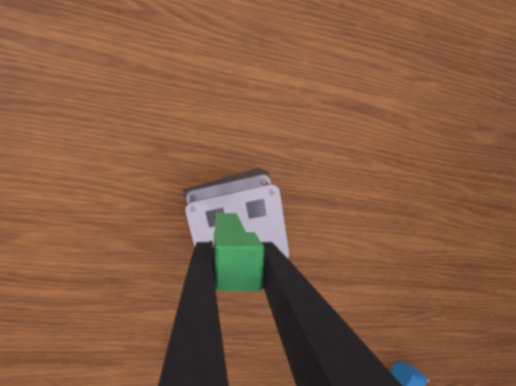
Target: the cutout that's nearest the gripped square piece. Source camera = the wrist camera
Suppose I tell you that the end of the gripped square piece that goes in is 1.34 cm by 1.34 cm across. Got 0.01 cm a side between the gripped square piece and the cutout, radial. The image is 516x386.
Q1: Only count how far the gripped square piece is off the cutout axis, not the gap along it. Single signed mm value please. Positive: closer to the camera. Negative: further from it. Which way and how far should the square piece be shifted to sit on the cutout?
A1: -8
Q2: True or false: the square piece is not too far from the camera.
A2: True
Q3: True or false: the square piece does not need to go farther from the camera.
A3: False
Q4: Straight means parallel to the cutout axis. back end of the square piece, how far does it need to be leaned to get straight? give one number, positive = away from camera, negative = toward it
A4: +9.0°
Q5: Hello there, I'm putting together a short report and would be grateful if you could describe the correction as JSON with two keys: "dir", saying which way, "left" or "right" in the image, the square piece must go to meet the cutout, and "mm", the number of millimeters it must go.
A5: {"dir": "left", "mm": 6}
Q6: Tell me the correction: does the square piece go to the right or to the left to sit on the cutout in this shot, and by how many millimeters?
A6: To the left, 6 millimeters
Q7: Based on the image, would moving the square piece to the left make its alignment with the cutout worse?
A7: No
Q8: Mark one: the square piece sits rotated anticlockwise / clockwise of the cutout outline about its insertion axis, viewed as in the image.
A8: clockwise
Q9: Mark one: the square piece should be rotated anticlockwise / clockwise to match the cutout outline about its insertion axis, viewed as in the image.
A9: anticlockwise
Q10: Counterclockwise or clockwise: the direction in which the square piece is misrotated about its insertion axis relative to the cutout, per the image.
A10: clockwise
